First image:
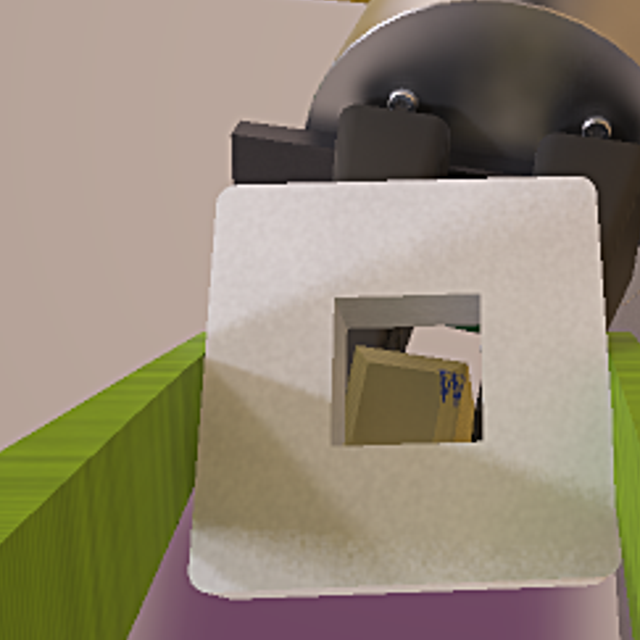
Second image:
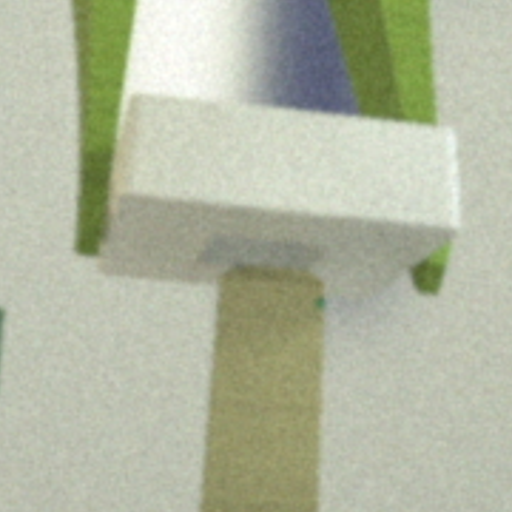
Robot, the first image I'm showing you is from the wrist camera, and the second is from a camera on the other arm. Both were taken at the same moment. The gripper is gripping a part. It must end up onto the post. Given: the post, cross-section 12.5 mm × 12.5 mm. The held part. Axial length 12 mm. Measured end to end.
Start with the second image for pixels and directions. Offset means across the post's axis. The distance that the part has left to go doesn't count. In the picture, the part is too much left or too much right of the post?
Too much left
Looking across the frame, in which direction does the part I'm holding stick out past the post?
To the left.
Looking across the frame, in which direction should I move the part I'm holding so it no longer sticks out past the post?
To the right.
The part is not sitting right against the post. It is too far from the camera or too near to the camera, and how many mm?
Too near to the camera, by 1.3 mm.
